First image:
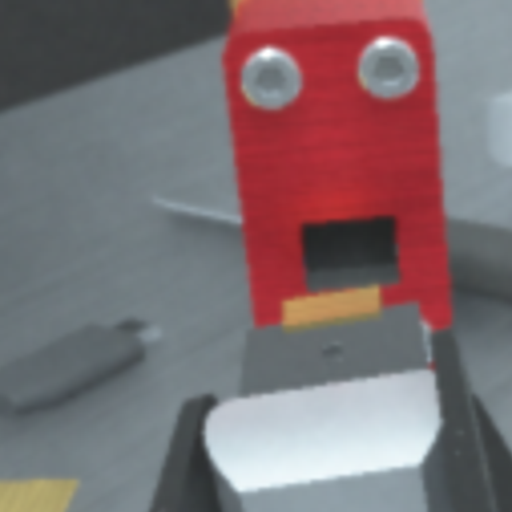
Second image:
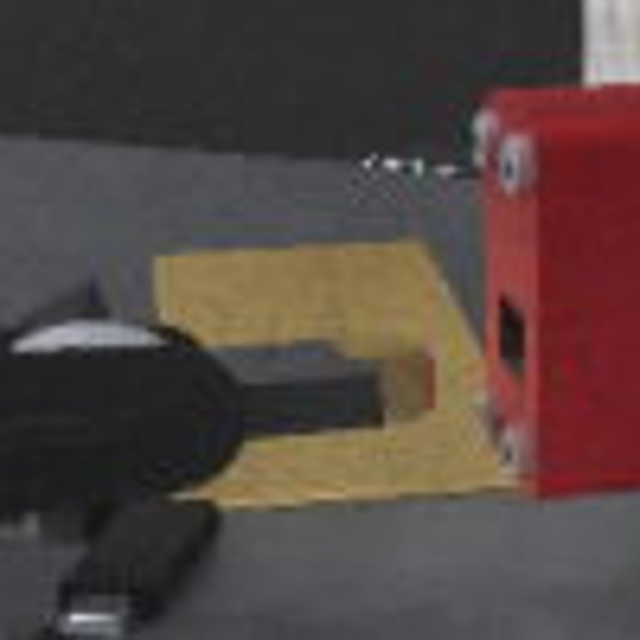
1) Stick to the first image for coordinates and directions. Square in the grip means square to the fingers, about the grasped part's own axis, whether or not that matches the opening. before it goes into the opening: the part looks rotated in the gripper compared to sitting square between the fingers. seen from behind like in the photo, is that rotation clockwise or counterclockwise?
clockwise
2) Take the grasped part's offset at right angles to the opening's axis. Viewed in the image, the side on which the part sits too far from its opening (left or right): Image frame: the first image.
Left
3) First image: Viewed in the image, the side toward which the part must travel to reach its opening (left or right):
Right
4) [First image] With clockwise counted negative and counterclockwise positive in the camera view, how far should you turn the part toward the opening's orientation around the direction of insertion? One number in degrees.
-4°
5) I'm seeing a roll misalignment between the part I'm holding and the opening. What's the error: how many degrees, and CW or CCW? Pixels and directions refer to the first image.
4° CCW
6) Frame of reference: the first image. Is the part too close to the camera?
No.
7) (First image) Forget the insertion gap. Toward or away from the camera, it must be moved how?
Toward the camera
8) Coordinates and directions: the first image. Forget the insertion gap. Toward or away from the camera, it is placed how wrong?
Too far away from the camera
